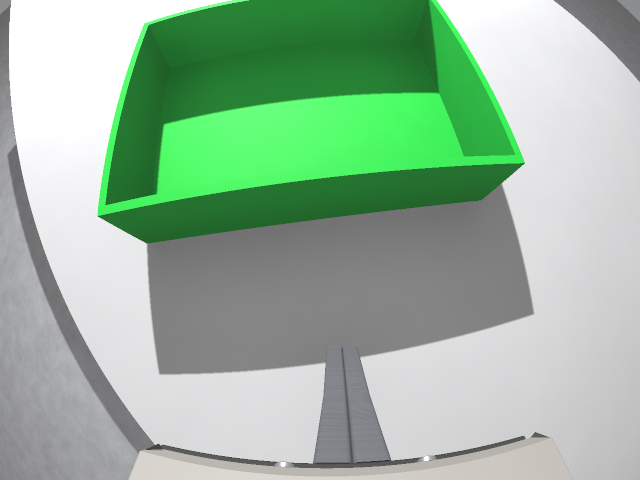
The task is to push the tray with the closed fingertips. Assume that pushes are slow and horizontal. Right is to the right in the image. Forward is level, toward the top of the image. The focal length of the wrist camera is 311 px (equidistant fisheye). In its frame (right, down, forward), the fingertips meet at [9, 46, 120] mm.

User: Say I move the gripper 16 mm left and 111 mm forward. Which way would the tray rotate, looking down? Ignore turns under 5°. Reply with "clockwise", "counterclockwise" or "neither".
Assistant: neither
